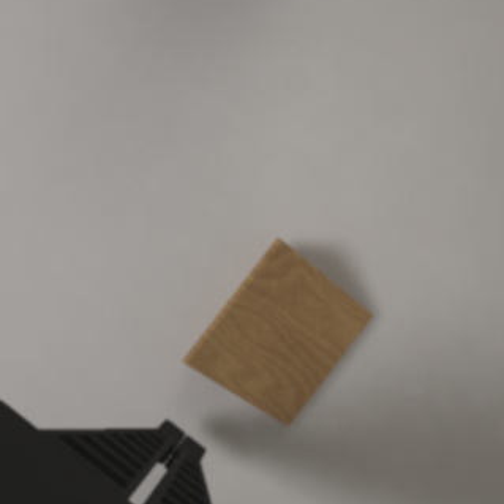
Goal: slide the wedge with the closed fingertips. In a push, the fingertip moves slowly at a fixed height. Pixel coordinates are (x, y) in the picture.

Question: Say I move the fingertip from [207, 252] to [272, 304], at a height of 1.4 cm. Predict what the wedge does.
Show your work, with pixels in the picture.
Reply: In the picture, it goes mostly right.
The center of mass is at [271, 325].
The push's line passes above the center of mass.
Pushing right, above the center of mass, turns it clockwise.
Answer: It slides, and turns clockwise by about 15° (seen from above).
